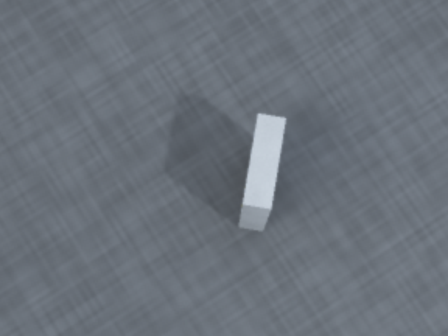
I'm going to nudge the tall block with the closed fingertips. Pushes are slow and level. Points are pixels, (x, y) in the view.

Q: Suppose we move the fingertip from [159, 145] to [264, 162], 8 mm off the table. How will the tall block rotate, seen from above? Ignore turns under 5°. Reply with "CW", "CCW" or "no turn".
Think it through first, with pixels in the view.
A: In the view, it goes mostly right.
The center of mass is at [260, 176]. Projected to the push's height, it's at [257, 187].
The push's line passes above the center of mass.
Pushing right, above the center of mass, turns it clockwise.
Answer: CW
